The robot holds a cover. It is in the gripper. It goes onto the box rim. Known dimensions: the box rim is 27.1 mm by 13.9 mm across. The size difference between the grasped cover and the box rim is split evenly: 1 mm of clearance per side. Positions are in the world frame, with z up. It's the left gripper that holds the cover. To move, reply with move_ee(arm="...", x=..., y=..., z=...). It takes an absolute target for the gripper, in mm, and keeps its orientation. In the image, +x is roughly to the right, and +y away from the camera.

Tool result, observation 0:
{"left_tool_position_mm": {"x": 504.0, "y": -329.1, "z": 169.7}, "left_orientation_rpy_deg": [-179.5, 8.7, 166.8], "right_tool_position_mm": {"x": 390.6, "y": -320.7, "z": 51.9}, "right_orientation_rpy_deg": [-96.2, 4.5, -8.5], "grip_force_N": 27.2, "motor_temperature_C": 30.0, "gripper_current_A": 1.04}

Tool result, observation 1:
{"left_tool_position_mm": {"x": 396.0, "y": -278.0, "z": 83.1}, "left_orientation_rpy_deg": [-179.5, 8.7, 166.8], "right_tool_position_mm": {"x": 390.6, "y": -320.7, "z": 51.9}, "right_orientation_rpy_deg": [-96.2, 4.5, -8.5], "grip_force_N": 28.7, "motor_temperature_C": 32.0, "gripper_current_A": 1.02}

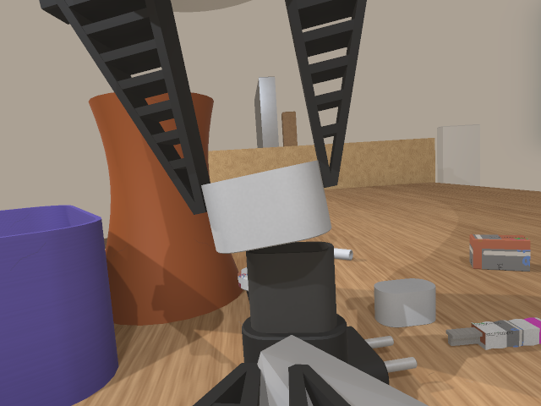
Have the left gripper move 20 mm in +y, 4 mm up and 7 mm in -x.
move_ee(arm="left", x=389.0, y=-258.0, z=87.1)
